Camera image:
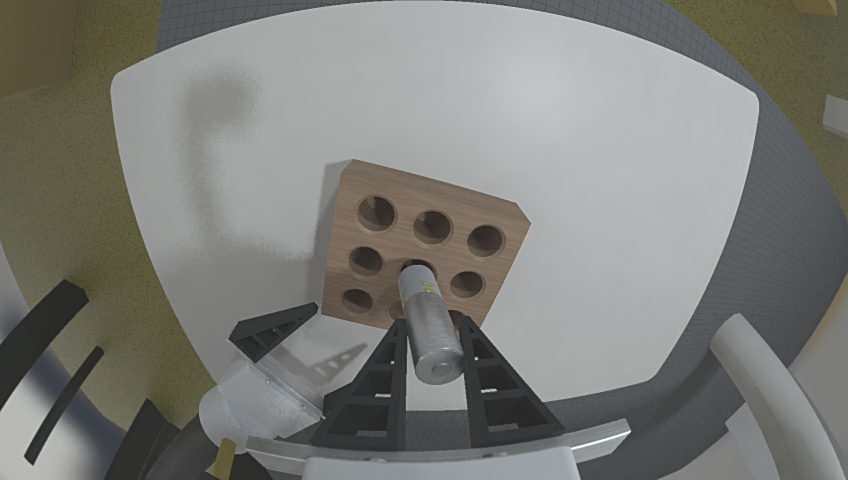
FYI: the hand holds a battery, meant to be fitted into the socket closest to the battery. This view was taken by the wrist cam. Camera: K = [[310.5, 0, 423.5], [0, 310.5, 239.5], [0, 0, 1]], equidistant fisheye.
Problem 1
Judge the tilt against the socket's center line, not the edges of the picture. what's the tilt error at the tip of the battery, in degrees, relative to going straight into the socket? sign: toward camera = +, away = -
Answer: -6°

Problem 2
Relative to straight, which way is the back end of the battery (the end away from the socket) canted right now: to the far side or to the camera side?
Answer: Camera side

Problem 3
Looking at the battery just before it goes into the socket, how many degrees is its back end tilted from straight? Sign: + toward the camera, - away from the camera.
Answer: +6°

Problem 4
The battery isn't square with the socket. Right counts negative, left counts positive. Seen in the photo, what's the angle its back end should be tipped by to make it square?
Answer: 9°

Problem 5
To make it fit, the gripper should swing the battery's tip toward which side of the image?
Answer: Right

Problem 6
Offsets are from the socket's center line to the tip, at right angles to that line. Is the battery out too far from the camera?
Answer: No
